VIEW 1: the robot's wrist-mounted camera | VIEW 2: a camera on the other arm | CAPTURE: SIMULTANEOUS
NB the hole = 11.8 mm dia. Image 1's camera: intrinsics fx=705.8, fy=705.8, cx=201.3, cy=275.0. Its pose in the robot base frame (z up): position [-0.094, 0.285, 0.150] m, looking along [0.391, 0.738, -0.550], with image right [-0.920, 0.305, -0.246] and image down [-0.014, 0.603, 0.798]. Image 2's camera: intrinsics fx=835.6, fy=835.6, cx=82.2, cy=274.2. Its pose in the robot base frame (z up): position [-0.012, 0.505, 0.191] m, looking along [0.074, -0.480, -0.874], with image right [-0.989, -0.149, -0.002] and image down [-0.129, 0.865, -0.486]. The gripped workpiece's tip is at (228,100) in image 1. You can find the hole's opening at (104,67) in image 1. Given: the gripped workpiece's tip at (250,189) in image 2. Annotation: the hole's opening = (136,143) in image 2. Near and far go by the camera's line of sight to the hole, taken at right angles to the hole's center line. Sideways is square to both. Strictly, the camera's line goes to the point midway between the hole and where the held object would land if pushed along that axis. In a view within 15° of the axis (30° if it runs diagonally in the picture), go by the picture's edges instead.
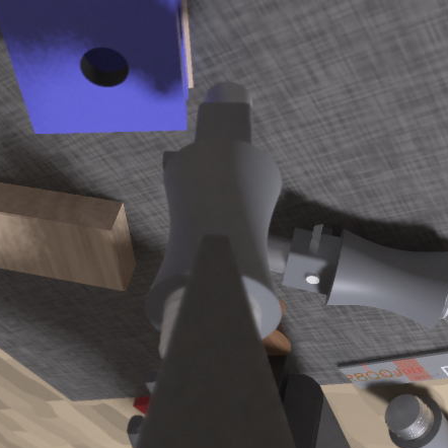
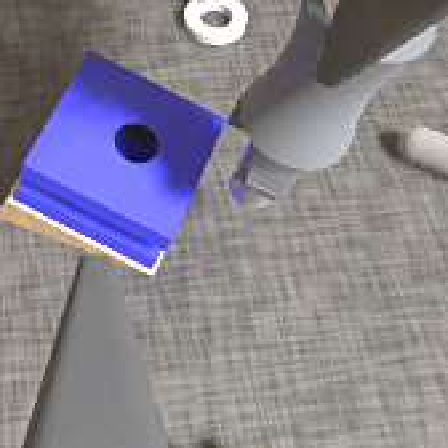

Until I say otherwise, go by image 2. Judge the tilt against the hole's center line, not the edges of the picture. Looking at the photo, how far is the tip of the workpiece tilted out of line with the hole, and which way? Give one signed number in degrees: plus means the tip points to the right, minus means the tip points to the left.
3.1°
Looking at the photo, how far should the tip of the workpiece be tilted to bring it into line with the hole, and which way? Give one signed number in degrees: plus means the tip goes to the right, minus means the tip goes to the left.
-3.1°
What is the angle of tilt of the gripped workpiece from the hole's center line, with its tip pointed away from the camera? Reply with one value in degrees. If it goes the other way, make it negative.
-1.9
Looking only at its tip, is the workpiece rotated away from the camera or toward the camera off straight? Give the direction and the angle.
Toward the camera, 1.9°
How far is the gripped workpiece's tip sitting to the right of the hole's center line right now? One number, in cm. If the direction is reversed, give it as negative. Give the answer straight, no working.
2.98
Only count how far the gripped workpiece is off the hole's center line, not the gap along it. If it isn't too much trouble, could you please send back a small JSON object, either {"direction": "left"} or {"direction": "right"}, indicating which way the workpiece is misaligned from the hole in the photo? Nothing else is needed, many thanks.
{"direction": "right"}
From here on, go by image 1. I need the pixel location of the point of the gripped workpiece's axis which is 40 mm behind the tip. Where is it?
(218,228)
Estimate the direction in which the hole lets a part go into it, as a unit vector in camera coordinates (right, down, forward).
[0.02, -0.82, 0.58]
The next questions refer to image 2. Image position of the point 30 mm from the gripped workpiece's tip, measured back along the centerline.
(301,112)
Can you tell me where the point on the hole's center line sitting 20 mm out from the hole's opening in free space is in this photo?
(159,97)
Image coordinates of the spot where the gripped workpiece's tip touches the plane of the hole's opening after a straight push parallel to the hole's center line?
(236,206)
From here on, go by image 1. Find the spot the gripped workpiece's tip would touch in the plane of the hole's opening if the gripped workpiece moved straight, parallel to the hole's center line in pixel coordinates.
(228,75)
